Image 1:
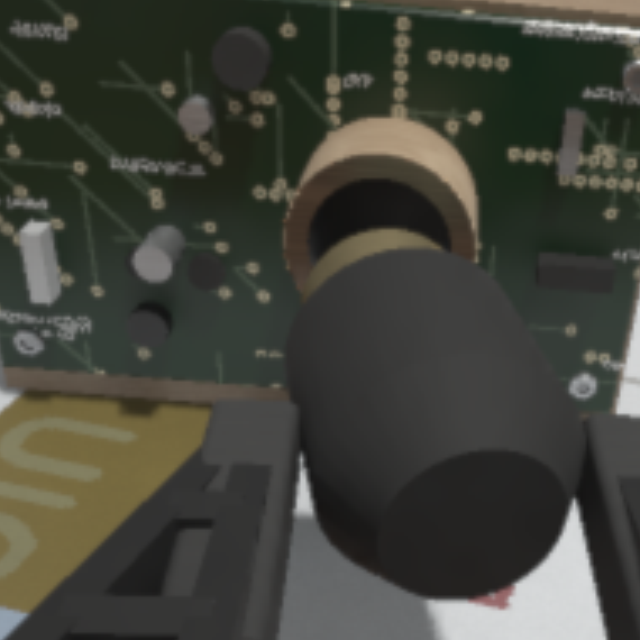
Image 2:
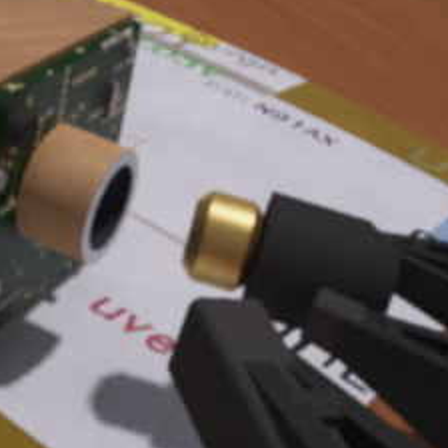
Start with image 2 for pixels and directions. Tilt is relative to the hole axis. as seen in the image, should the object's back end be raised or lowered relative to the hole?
it should be lowered.

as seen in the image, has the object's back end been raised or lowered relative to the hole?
it's been raised.

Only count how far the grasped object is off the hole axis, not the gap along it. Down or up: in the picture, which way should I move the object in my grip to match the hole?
down

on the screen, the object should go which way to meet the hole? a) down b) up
a

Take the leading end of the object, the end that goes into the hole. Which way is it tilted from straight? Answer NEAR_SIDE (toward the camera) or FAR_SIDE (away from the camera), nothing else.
NEAR_SIDE
